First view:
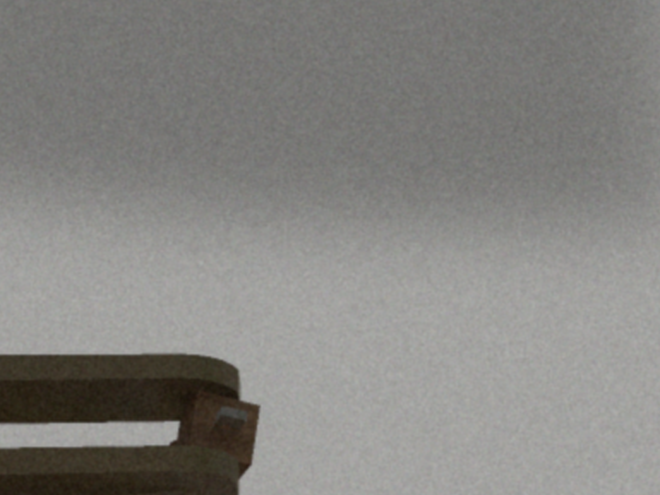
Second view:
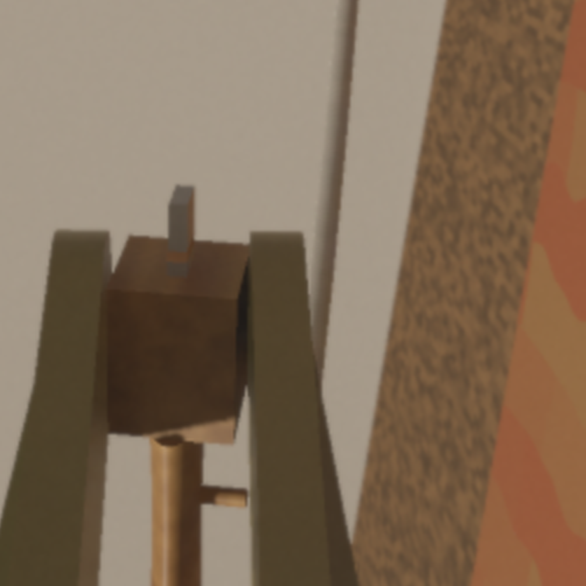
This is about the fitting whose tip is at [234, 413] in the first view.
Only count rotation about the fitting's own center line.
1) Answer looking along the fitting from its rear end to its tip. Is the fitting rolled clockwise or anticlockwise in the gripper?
anticlockwise

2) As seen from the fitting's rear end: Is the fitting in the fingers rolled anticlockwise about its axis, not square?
yes

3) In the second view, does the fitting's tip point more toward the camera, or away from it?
toward

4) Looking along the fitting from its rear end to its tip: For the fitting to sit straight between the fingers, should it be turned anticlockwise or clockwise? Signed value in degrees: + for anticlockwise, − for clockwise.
-7

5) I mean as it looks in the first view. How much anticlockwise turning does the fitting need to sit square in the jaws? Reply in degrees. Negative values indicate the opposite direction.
7
